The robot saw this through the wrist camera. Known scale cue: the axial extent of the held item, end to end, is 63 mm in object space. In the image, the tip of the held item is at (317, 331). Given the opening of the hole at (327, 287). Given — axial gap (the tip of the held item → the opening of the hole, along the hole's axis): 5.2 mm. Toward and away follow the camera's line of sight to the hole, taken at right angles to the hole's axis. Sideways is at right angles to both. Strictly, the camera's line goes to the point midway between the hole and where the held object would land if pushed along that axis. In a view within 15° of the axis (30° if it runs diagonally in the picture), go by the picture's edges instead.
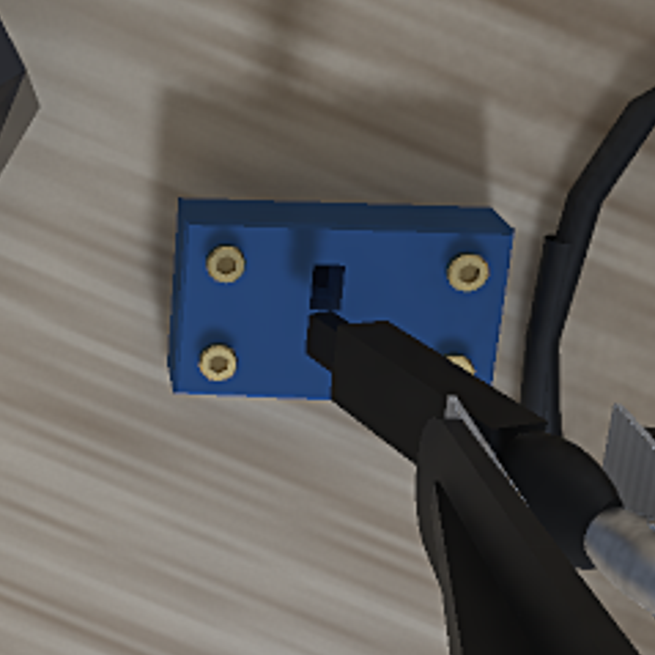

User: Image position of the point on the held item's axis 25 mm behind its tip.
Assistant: (438, 415)
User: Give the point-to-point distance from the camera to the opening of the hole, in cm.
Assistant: 19.2 cm
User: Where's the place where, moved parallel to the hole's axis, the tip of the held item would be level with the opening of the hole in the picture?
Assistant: (310, 317)
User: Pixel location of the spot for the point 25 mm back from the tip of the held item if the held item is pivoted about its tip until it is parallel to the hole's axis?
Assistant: (358, 415)
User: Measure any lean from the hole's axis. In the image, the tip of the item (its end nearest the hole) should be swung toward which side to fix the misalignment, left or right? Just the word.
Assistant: right
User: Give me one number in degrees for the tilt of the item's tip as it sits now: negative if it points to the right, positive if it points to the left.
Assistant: +18°
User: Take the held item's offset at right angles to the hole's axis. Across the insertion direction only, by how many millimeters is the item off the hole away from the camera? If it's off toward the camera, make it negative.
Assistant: +2.8 mm
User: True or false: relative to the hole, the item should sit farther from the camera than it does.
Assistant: False
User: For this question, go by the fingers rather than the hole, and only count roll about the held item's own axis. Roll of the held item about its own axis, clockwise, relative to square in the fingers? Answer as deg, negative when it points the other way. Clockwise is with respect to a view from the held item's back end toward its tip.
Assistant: 0
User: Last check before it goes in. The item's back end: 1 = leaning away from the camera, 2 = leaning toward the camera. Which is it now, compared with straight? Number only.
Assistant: 1
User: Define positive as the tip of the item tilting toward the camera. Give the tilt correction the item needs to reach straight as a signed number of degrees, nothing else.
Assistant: -12
